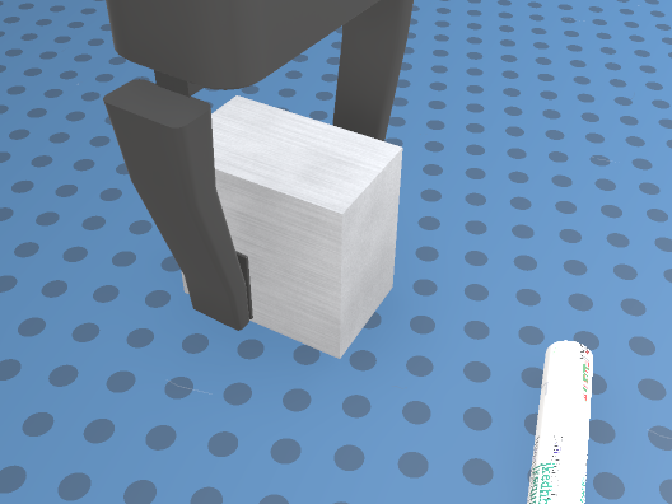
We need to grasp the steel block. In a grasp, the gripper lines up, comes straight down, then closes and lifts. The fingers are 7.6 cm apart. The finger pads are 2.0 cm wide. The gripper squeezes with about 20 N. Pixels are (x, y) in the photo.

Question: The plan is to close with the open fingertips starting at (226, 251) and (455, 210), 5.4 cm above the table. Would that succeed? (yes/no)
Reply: no
